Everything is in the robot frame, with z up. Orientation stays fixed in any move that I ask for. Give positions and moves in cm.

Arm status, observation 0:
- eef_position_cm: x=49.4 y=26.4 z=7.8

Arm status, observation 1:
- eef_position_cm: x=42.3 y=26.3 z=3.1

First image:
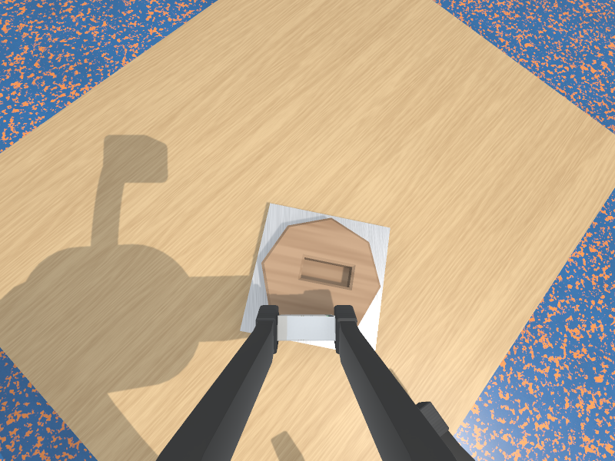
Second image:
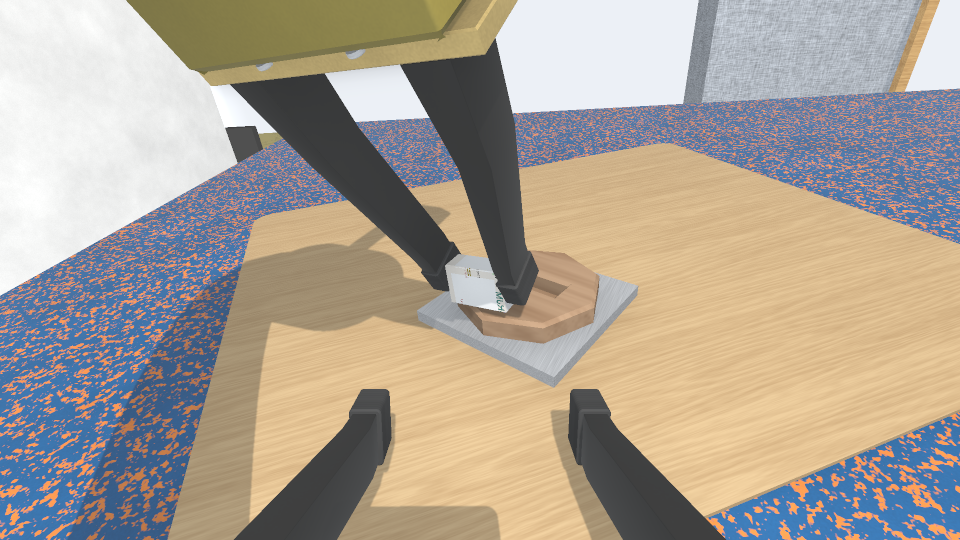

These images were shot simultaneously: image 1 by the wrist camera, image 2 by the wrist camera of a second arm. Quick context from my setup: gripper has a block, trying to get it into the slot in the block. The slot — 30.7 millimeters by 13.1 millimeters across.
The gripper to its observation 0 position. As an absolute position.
x=49.4 y=26.4 z=7.8
